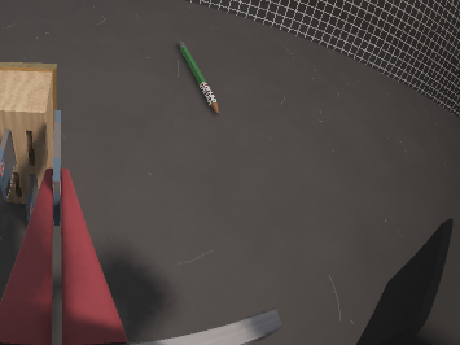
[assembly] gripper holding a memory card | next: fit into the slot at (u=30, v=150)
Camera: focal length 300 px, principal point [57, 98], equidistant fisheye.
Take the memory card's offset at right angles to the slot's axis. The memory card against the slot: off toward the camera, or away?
toward the camera
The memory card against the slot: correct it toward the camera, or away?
away
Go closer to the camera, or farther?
Farther.
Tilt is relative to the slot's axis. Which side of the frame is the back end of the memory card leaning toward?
Right
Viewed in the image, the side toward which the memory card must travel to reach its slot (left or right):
Left
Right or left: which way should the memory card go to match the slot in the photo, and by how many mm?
Left, 10.2 mm
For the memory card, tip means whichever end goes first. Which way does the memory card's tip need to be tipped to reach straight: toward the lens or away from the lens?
Toward the lens, by 6°.
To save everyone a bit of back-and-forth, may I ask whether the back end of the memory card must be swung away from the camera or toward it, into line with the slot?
Away
